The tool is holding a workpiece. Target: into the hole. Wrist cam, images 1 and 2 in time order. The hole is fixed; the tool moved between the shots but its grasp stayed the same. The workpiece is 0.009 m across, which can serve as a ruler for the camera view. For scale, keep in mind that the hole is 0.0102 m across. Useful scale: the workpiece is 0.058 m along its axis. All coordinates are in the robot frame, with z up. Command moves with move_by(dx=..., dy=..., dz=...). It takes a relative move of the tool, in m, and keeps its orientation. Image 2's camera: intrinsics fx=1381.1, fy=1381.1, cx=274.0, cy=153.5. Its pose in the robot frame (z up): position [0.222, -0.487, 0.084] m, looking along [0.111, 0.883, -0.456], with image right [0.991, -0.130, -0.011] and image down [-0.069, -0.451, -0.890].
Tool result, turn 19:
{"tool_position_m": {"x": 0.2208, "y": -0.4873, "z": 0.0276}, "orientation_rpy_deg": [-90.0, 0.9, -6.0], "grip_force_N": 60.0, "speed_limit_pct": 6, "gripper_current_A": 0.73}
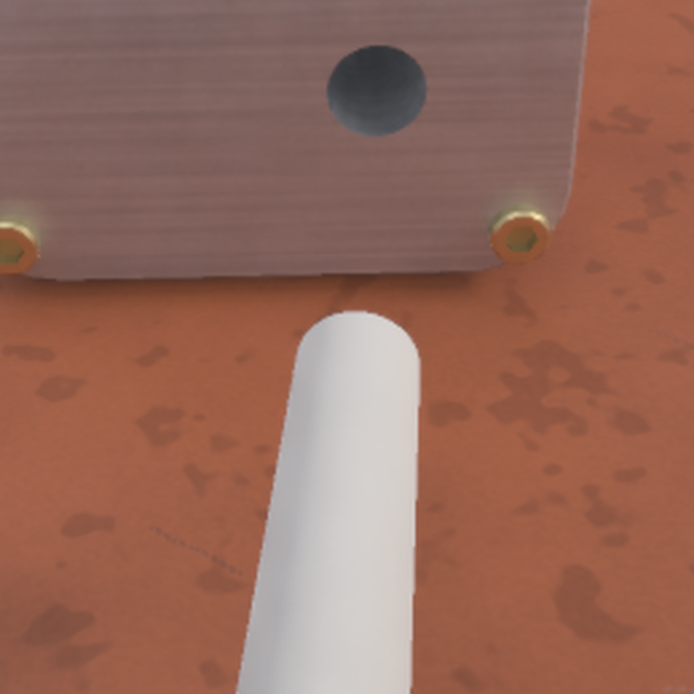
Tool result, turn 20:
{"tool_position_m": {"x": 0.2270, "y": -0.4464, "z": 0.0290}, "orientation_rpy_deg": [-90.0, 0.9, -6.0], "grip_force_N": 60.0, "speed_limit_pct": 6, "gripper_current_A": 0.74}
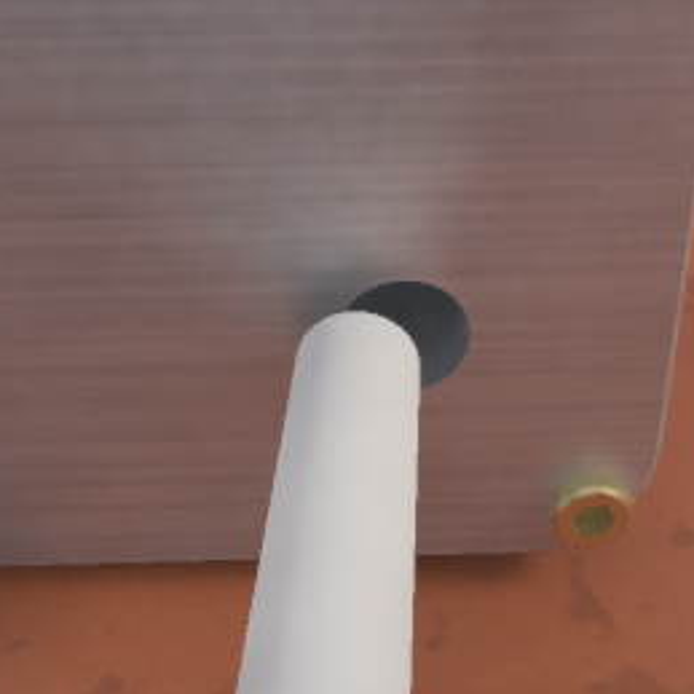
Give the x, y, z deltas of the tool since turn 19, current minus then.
{"x": 0.0062, "y": 0.0409, "z": 0.0014}
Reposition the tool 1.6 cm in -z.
move_by(dx=0.0000, dy=0.0000, dz=-0.0160)
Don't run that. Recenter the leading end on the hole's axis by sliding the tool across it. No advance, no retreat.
move_by(dx=0.0036, dy=-0.0004, dz=-0.0002)
